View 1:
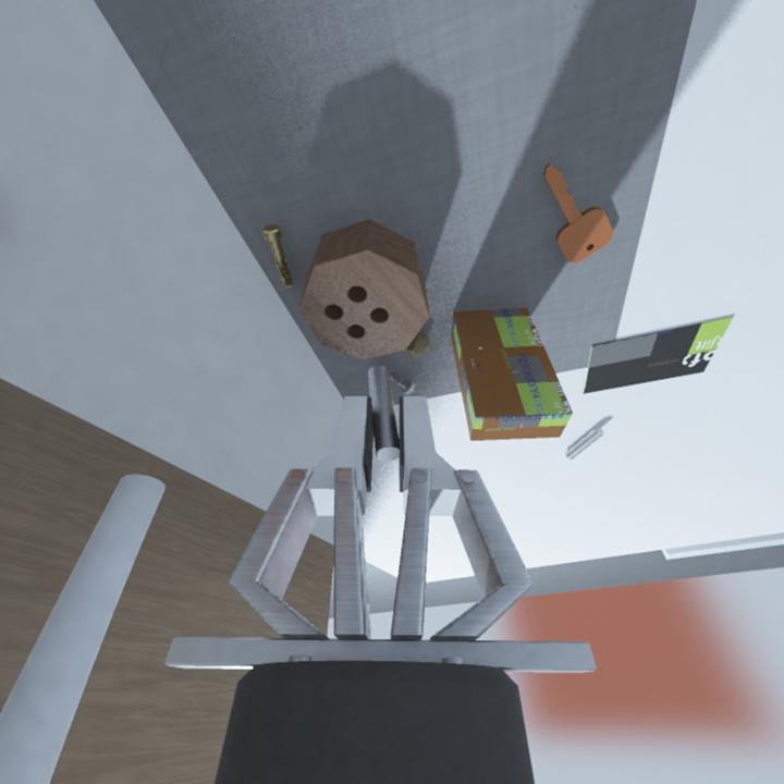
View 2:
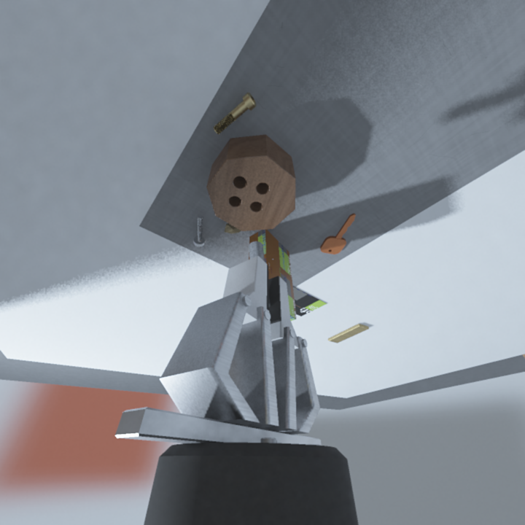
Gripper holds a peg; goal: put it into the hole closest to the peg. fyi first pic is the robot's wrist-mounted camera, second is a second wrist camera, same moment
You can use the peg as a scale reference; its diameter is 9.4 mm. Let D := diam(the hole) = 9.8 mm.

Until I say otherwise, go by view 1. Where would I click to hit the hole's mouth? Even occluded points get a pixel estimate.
(379, 315)
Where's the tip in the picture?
(378, 372)
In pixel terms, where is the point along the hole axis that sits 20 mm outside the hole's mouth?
(379, 340)
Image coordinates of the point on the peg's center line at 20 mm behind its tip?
(382, 405)
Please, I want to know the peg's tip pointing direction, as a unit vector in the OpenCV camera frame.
[-0.11, -0.73, 0.68]
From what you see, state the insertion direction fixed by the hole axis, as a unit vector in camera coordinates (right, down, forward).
[-0.01, -0.75, 0.66]
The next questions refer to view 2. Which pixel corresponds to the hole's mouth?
(256, 207)
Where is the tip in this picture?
(255, 246)
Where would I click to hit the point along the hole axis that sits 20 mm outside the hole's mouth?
(256, 224)
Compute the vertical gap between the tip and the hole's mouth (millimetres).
42.0
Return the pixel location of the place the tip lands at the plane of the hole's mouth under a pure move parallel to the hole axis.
(256, 207)
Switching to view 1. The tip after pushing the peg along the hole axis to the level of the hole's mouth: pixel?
(379, 315)
